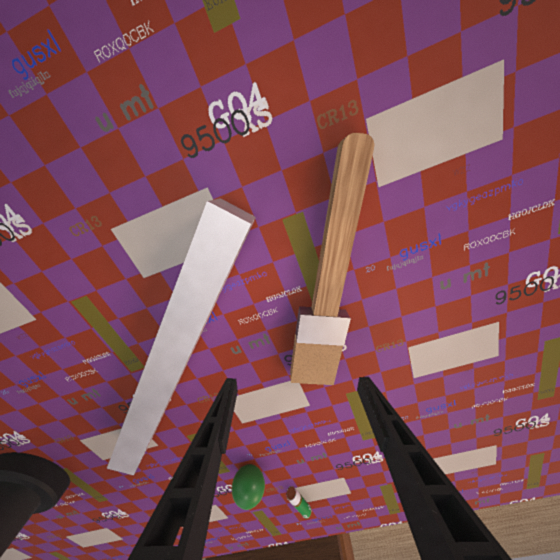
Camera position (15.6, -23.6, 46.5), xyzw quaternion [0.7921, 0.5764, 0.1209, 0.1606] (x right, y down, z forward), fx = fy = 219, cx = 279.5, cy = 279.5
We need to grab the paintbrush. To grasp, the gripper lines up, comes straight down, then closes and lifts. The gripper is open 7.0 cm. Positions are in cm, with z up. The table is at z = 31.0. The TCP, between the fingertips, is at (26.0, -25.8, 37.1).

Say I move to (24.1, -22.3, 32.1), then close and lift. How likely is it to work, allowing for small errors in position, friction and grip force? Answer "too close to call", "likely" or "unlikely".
too close to call

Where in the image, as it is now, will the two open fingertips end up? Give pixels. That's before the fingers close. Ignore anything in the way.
(283, 299) and (377, 298)
